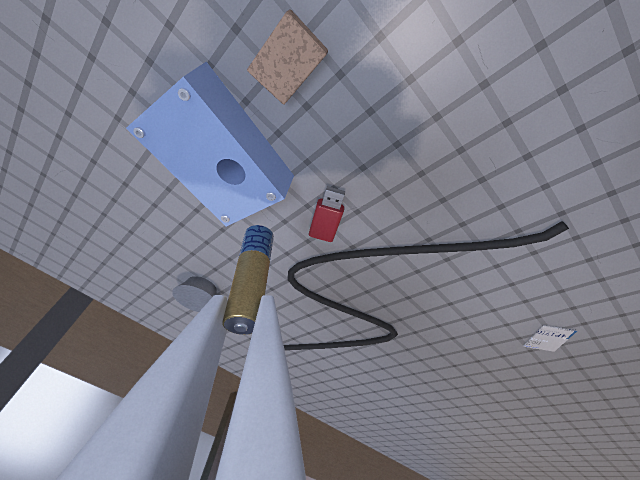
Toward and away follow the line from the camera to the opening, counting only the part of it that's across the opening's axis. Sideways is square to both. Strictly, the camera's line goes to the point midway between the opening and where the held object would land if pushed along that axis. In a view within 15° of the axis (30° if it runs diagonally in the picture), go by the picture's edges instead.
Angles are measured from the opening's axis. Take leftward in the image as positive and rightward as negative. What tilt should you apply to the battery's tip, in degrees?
-8°

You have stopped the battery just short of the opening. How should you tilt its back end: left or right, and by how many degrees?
Left, 8°

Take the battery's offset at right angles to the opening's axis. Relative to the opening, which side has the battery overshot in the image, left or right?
Right

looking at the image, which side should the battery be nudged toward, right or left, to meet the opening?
left
